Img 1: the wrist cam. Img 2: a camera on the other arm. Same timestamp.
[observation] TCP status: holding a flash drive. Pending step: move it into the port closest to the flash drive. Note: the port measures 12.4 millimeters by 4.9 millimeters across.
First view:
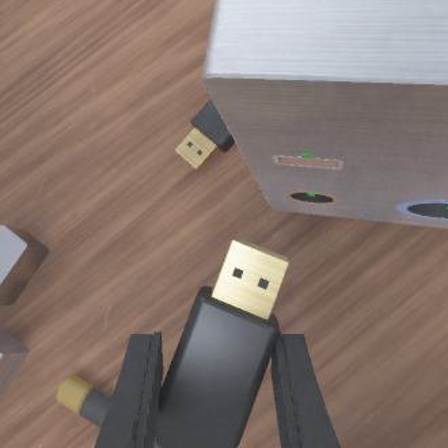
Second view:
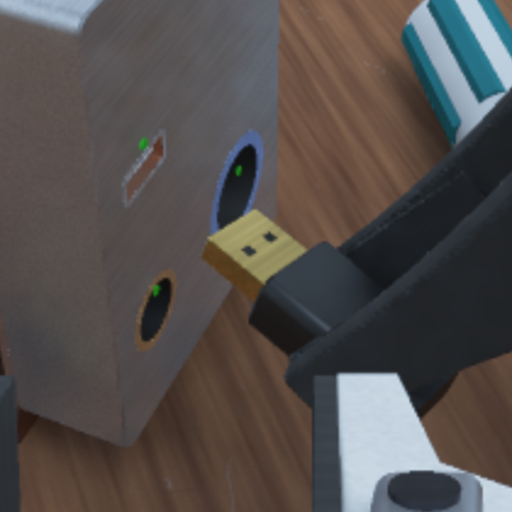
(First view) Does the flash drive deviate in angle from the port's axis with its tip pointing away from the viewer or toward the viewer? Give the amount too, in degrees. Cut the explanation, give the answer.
toward, 14°
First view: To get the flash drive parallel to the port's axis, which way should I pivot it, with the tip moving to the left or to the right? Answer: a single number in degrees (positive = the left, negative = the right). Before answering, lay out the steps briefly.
Tip at (260, 248)
30 mm back along its center line: (206, 393)
If it were straight, that would be at (241, 422)
The difference has a component of 41.2 px to the left
At about 5.39 px/mm, that's 41.2 / 5.39 = 7.6 mm
Its back end leans asin(7.6 / 30) = 15° that way, so its tip points to the right
Answer: 15
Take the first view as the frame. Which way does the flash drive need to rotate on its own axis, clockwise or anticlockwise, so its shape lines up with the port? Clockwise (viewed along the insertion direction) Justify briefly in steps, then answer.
Across its tip, its midline runs from (232, 237) to (288, 259)
Matched to the port, that would run from (233, 236) to (288, 261)
So it's rolled about 13° clockwise
Answer: anticlockwise
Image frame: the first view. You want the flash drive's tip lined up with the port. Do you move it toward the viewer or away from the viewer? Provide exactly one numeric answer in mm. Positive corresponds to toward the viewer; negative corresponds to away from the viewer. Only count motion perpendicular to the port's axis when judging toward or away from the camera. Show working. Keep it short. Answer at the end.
The first view: tip at (260, 248), port at (307, 162)
The second view: tip at (227, 232), port at (144, 168)
Let g be the gap along the axis, d the offset away from the first view's camera, and s the offset to the right in the first view
s ≈ -7.9 mm
In the first view it looks 18.0 mm out along the axis: 0.96 g + 0.28 d + 0.01 s = 18.0
In the second view it looks 5.7 mm across the axis (down is positive): 0.75 d - 0.66 s = 5.7
Solving: g = 18.6 mm, d = 0.6 mm
Answer: 0.6
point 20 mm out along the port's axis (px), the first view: (300, 260)
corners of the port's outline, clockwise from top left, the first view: (277, 156), (338, 161), (337, 168), (279, 163)
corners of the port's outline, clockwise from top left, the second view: (161, 133), (163, 156), (127, 203), (125, 180)
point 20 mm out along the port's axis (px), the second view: (256, 202)
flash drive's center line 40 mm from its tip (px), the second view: (431, 397)
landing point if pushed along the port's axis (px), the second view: (120, 198)
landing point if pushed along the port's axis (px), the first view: (270, 159)
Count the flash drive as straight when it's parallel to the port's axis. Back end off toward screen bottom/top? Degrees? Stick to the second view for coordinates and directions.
Toward screen bottom, 20°
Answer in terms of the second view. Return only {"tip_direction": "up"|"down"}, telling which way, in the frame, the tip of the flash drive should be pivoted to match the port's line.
{"tip_direction": "down"}
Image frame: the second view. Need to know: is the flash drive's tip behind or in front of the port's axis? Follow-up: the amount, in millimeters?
in front, 5.5 mm
